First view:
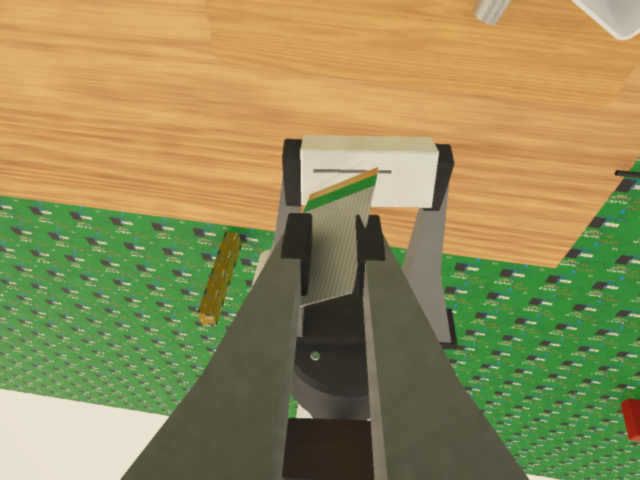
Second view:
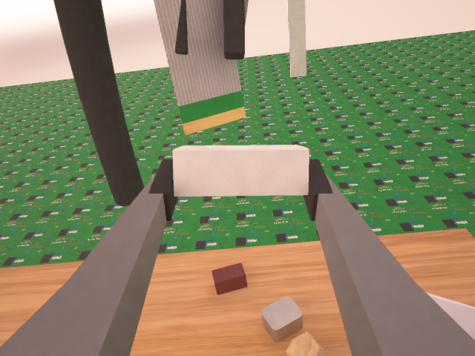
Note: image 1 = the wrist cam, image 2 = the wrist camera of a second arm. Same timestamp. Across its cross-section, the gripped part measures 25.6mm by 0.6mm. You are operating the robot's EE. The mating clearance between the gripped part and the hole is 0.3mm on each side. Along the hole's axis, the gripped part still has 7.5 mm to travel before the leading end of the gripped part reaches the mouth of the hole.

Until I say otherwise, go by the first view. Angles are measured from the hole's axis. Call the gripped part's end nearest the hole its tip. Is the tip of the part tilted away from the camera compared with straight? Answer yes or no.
no

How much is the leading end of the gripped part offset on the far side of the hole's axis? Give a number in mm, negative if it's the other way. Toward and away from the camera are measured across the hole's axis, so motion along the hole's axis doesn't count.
0.3

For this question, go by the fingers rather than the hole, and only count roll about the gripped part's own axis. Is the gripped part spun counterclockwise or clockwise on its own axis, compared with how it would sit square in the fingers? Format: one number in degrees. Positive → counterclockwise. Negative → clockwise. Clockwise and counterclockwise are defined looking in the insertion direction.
32

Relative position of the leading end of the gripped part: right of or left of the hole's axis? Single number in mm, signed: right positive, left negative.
-3.2

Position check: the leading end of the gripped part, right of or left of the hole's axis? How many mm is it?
3.2 mm left

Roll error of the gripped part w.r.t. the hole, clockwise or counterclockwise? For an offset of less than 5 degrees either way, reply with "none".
counterclockwise

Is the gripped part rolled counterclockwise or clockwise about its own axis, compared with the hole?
counterclockwise

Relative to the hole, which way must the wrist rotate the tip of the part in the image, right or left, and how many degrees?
Left, 11 degrees
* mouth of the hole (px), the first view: (352, 171)
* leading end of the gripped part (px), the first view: (343, 181)
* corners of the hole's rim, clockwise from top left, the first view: (313, 169), (391, 170), (391, 174), (313, 172)
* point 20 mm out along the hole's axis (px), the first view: (354, 196)
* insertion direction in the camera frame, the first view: [0.03, -0.49, 0.87]
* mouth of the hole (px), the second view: (225, 146)
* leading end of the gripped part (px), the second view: (216, 125)
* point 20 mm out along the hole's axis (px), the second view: (225, 90)
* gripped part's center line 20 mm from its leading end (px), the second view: (205, 68)
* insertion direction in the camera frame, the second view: [0.01, 0.99, 0.14]
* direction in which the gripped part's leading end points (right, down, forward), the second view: [0.17, 0.93, 0.34]
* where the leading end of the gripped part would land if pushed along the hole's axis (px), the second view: (217, 146)
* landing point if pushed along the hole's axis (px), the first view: (342, 172)

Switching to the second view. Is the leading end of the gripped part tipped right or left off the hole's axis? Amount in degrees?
10 degrees right

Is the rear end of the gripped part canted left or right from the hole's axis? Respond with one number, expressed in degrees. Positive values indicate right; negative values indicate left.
-10
